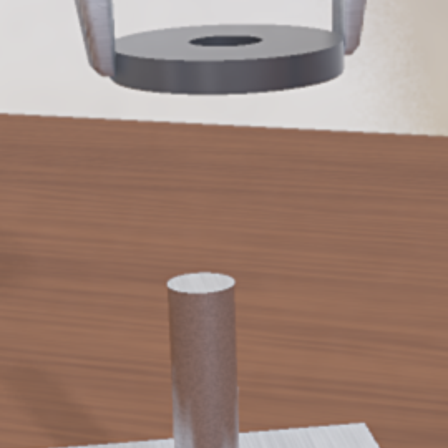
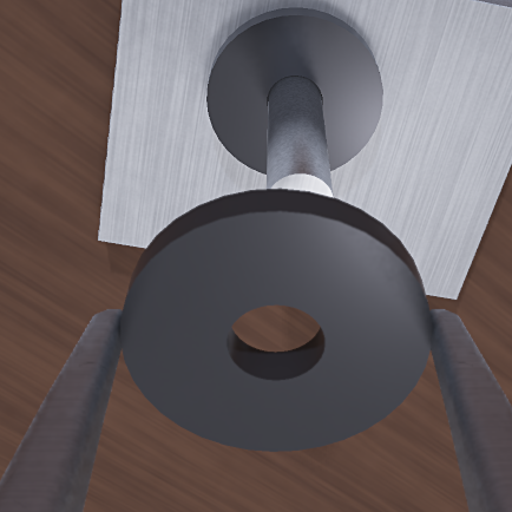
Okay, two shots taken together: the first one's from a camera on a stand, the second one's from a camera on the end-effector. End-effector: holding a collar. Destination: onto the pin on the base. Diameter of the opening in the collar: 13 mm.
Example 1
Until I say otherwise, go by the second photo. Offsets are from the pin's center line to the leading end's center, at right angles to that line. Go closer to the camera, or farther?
Farther.
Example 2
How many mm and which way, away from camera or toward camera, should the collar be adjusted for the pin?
5.5 mm away from the camera.
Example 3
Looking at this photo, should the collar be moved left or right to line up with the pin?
It should be moved right.
